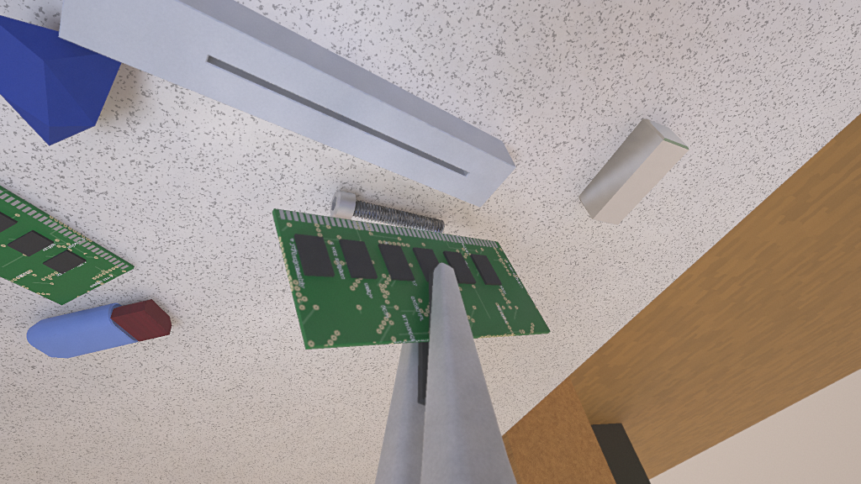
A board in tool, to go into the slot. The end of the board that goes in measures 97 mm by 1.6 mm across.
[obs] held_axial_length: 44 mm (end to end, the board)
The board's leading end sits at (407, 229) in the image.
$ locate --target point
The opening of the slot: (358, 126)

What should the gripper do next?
Tilt the board's rear end 10° to the left and 8° nearer to the camera, pivoting on its leading end. Shift the board 10 mm to the left and 28 mm nearer to the camera. Then push it straight in.
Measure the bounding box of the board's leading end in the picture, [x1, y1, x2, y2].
[280, 209, 493, 243]
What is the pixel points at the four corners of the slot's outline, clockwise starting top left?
(215, 59), (465, 171), (462, 175), (213, 65)
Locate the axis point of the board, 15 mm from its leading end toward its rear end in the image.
(422, 262)
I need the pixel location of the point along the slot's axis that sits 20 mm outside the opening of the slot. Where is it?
(364, 160)
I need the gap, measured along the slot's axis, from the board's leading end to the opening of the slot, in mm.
26 mm
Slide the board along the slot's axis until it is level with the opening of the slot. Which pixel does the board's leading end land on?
(396, 182)
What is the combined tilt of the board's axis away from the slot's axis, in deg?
13°
